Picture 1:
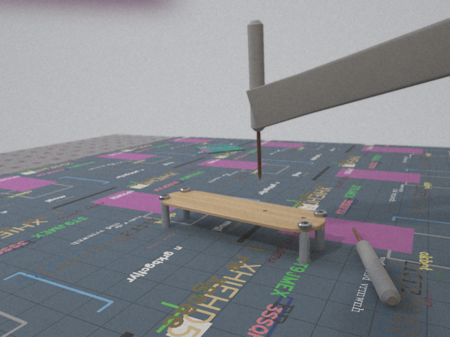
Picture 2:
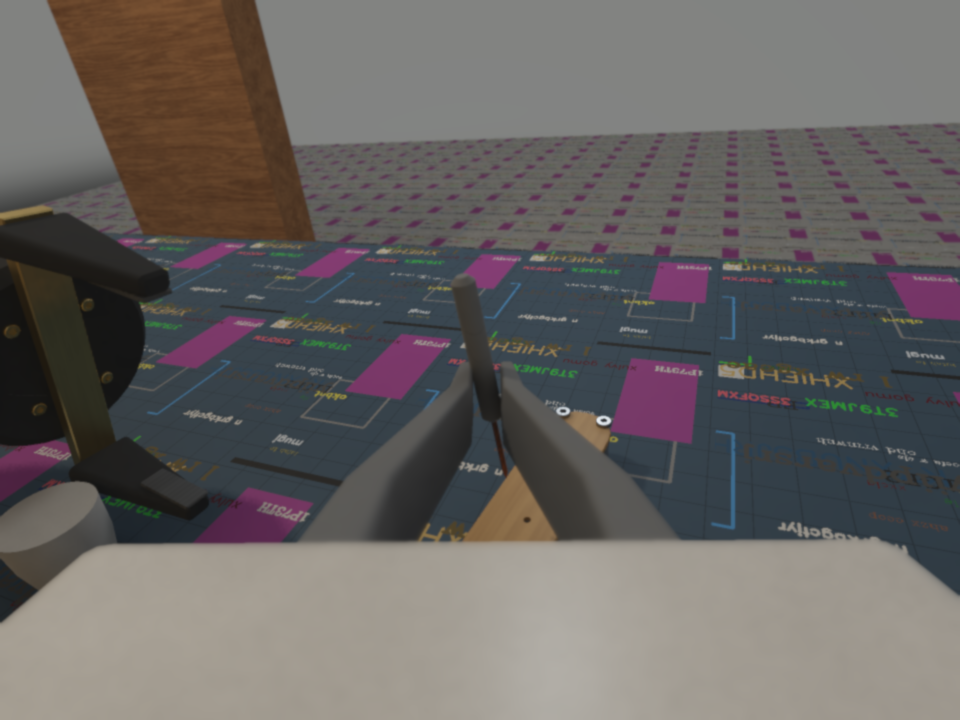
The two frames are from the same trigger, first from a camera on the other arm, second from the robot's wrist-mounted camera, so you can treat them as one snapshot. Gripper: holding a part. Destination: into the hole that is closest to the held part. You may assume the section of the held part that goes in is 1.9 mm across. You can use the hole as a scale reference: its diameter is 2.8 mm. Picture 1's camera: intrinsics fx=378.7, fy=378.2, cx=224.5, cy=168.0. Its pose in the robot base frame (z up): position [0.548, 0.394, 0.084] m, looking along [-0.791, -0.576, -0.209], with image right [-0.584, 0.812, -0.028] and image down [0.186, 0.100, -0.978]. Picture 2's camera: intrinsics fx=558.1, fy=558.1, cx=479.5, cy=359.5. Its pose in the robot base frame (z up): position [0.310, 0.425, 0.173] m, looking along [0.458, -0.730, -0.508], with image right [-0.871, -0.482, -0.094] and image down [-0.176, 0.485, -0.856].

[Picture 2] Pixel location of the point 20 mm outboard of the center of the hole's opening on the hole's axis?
(524, 478)
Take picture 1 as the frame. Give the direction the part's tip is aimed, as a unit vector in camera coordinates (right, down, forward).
[0.06, 0.95, 0.30]
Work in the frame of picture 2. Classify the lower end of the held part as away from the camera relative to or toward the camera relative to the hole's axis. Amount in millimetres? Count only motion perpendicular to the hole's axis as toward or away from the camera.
away, 2.7 mm
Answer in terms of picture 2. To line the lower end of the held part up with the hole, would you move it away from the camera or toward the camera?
toward
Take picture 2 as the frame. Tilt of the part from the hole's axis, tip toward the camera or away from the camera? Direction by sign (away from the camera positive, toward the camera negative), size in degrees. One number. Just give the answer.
-1
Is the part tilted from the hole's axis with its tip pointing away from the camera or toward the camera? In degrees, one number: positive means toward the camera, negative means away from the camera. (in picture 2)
+1
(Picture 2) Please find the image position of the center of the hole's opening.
(527, 519)
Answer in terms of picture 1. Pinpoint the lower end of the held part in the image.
(259, 180)
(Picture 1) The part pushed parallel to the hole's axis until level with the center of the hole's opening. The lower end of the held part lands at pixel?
(260, 214)
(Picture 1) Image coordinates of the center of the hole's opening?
(265, 210)
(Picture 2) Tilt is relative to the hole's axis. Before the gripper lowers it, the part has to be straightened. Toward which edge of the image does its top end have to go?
Right
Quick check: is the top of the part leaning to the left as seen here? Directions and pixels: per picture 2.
Yes.
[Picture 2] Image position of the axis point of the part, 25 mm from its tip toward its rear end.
(493, 421)
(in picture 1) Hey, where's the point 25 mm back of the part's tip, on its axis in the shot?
(258, 132)
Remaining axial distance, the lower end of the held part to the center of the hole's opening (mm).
18.5 mm
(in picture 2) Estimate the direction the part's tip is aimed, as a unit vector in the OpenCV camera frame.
[0.19, 0.85, 0.49]
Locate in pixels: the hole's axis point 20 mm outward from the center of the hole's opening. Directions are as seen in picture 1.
(265, 174)
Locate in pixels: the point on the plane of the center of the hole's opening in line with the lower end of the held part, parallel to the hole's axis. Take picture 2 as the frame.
(510, 515)
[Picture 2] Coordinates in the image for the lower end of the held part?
(506, 478)
